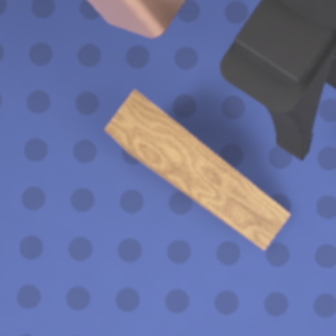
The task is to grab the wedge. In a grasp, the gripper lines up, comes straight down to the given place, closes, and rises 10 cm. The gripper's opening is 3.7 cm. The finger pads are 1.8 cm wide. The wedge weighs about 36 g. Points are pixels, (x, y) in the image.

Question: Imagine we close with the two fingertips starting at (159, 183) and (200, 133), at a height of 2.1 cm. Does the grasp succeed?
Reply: Yes
